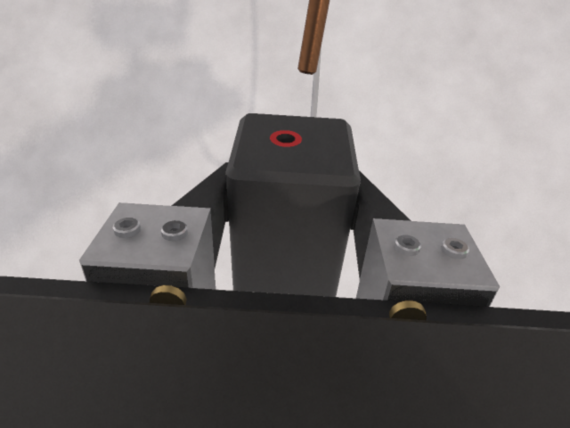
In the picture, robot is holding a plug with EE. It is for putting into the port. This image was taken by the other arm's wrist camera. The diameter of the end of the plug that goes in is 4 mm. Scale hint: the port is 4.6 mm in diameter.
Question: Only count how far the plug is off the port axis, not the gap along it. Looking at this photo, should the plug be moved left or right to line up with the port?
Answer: It should be moved left.
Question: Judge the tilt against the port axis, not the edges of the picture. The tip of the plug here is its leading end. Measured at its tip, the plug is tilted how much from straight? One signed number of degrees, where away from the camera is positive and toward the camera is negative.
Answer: -14°
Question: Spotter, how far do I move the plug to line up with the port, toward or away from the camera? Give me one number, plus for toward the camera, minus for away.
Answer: -1.8 mm
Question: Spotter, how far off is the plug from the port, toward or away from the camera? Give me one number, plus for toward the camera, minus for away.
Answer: +1.8 mm
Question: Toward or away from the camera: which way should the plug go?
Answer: Away from the camera
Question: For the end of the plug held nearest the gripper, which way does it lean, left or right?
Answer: right
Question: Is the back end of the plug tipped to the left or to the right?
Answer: right
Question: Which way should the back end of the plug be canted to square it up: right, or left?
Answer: It should be canted left.
